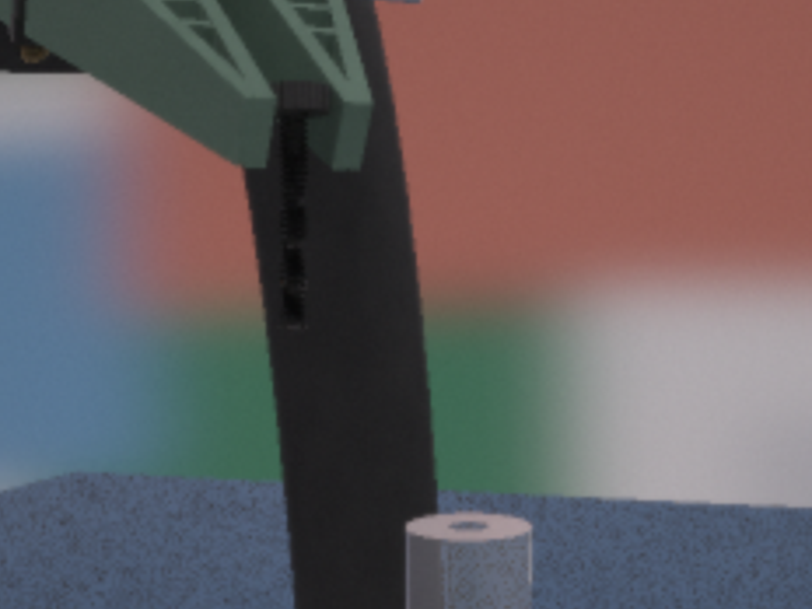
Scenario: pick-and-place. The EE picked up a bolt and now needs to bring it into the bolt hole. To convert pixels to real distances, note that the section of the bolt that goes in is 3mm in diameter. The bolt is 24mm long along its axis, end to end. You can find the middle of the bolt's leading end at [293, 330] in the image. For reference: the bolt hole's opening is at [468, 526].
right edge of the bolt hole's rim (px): [488, 525]
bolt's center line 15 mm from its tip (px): [293, 179]
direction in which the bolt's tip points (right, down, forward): [-0.01, 0.99, 0.15]
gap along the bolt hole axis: 20.0 mm
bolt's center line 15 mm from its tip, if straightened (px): [292, 179]
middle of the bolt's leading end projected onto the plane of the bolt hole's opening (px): [297, 527]
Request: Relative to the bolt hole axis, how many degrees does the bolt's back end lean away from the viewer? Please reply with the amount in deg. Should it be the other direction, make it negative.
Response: 1
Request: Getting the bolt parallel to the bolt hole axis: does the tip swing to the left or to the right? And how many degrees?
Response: 0°
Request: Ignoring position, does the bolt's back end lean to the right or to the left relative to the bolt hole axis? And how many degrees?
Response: 0°
